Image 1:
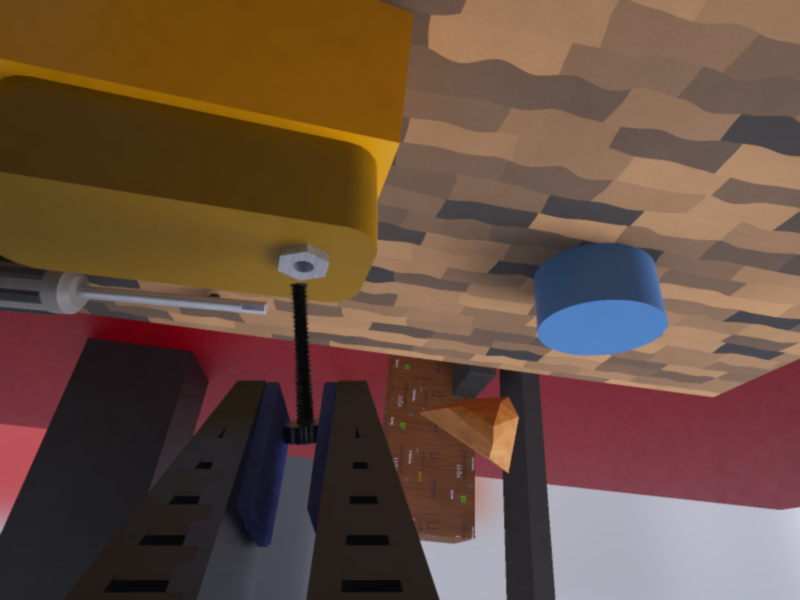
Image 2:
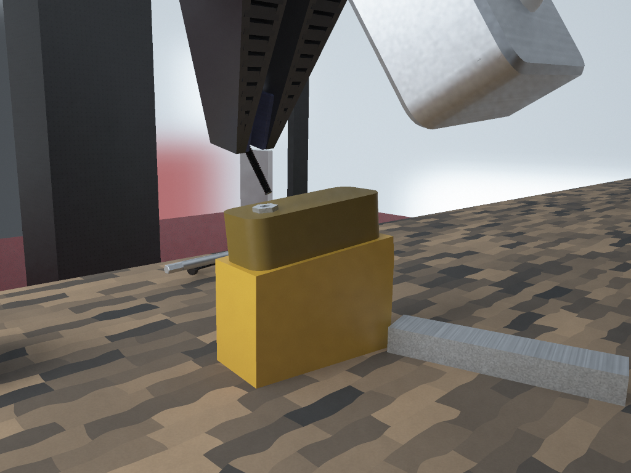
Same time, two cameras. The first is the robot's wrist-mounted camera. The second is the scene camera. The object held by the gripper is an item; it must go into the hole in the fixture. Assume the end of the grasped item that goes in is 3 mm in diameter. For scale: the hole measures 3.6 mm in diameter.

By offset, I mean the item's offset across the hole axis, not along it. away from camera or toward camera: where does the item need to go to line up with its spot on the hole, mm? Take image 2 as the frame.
away from camera, 1.6 mm

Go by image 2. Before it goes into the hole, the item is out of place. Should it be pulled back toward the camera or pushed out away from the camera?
Pushed out

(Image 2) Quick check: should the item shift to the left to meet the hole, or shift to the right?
It should shift to the left.

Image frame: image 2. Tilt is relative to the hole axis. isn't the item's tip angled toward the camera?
yes

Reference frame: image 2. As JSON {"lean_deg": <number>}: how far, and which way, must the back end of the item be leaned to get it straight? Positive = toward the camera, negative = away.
{"lean_deg": 16.4}

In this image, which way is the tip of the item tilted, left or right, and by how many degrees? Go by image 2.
Right, 20.6 degrees

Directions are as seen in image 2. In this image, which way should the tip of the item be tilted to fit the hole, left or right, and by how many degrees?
Left, 20.6 degrees
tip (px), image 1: (298, 283)
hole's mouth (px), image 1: (303, 266)
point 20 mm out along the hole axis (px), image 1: (293, 377)
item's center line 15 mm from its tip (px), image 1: (303, 376)
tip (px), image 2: (268, 193)
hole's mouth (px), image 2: (265, 206)
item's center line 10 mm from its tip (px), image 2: (256, 168)
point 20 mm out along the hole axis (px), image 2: (260, 150)
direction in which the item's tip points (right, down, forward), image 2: [0.43, 0.90, 0.00]
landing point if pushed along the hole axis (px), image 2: (270, 206)
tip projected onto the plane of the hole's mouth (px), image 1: (301, 259)
